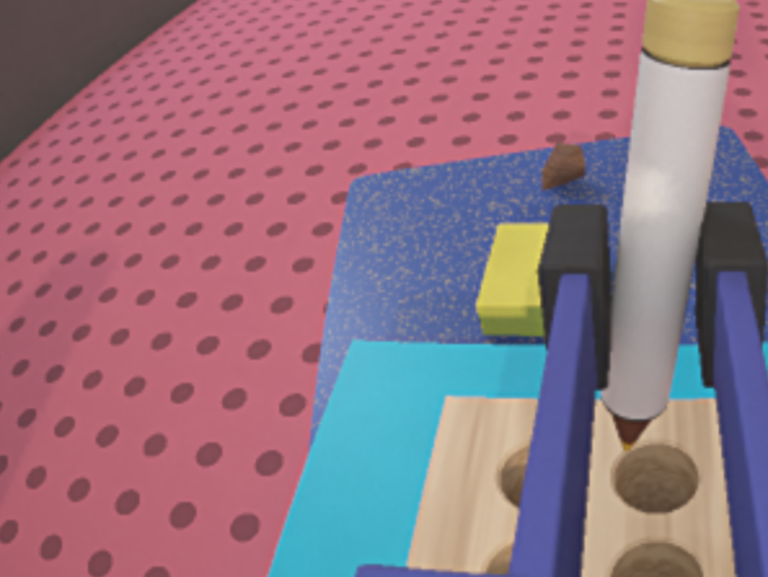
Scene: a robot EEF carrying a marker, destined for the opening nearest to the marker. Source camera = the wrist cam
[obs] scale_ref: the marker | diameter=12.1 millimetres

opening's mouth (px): (656, 475)
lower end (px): (626, 449)
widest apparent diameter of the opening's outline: 85 px
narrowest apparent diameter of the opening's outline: 70 px
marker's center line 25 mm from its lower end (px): (641, 354)
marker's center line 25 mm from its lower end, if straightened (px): (621, 365)
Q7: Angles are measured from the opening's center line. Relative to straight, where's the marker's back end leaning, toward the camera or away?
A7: It's leaning away from the camera.
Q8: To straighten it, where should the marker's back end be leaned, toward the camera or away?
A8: It should be leaned toward the camera.
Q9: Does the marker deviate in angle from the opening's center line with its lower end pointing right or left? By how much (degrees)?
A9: 8° left
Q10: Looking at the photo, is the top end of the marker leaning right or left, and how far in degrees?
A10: Right, 8°
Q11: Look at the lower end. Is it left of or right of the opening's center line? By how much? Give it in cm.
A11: 0.58 cm left
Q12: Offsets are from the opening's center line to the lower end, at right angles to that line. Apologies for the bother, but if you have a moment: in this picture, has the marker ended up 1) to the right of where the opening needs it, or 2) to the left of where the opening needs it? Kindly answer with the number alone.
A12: 2
